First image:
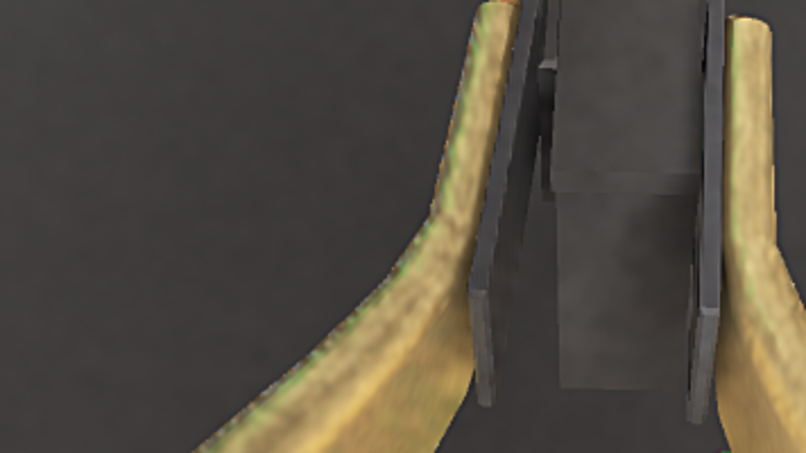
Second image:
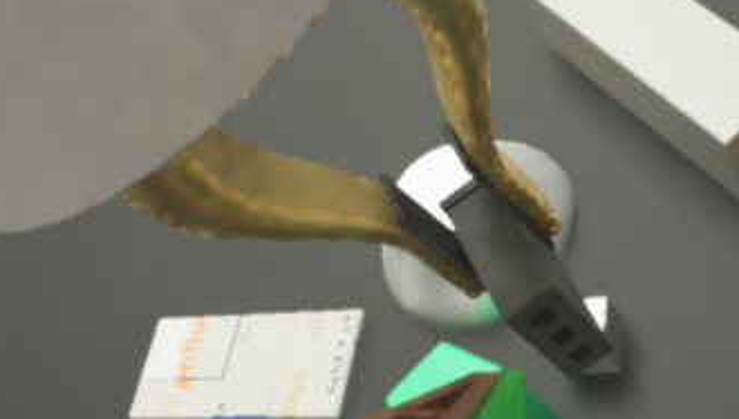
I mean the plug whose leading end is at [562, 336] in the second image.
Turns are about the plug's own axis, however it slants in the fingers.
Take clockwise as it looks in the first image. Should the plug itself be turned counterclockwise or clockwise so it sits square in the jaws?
Clockwise

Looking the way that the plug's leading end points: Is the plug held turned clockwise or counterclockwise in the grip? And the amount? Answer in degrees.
Counterclockwise, 4°

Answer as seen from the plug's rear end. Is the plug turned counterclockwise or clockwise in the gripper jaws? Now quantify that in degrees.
Counterclockwise, 4°

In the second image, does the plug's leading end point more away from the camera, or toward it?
Toward

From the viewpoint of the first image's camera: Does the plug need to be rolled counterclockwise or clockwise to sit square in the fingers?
Clockwise
